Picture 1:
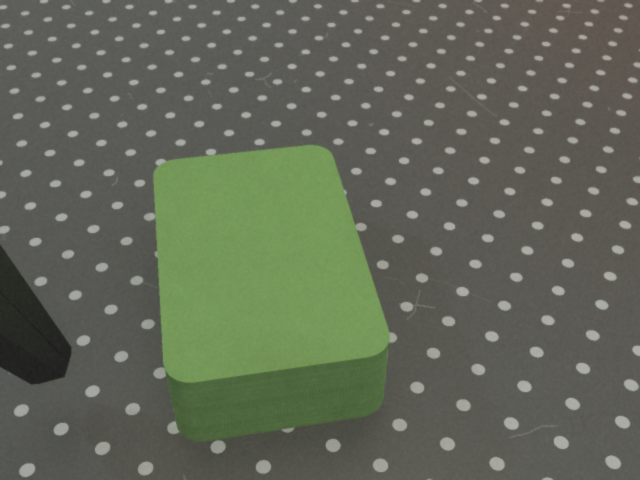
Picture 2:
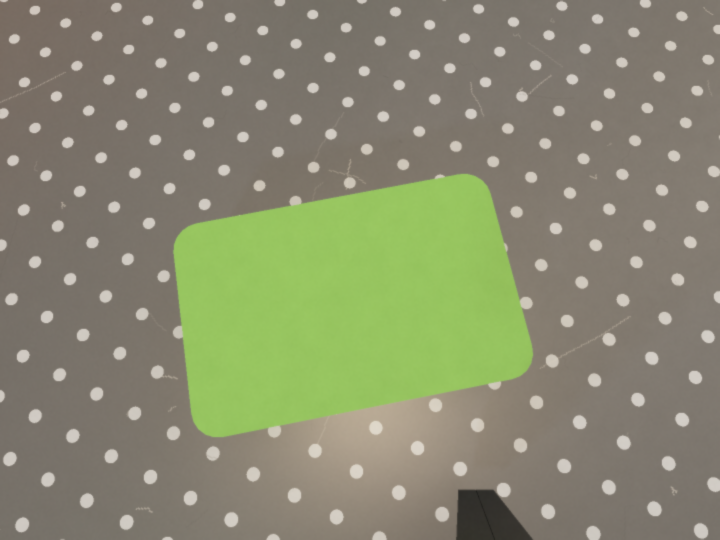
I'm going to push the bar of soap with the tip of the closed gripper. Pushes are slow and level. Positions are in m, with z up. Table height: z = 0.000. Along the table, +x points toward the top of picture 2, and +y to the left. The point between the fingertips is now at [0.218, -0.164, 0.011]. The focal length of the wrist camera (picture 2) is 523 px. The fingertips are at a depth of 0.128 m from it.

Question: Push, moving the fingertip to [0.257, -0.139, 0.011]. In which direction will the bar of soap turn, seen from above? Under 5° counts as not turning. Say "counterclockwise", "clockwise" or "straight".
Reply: straight
